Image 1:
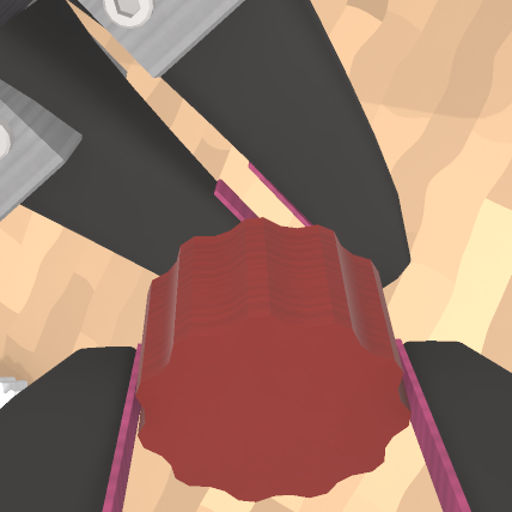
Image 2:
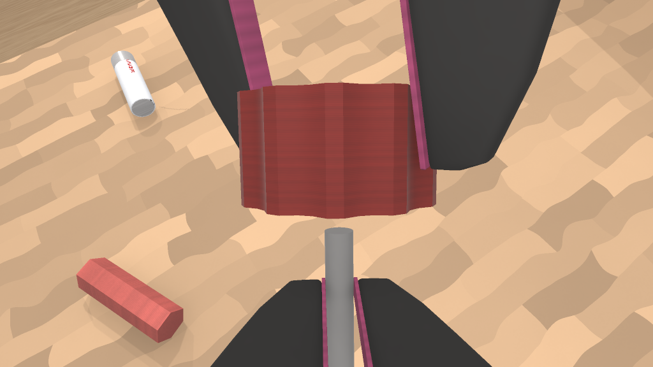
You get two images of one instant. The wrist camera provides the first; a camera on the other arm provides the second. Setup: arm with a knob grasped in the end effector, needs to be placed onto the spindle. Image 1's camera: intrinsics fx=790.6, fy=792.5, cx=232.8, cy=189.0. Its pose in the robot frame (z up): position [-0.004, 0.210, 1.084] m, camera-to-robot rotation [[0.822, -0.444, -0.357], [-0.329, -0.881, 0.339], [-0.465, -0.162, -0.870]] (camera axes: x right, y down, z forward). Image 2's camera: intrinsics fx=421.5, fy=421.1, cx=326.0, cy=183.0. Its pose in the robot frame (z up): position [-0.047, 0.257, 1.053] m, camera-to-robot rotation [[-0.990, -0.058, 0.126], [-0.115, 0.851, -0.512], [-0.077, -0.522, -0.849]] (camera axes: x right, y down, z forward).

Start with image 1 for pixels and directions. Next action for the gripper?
Shift the knob 12.3 mm to the right and 20.3 mm further from the camera. Then guide it straight on.

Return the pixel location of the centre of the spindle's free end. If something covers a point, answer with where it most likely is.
(368, 355)

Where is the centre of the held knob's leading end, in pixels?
(265, 314)

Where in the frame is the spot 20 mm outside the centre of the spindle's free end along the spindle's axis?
(393, 476)

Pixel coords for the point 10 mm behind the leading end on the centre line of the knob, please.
(269, 378)

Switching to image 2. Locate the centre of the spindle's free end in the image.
(338, 230)

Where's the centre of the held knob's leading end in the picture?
(338, 198)

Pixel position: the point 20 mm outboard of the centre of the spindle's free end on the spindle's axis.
(337, 133)

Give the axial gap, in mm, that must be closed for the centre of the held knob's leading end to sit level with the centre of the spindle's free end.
10.7 mm

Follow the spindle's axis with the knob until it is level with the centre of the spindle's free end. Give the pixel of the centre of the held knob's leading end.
(339, 268)

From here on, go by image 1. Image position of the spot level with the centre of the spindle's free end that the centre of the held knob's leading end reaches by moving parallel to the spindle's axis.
(262, 257)
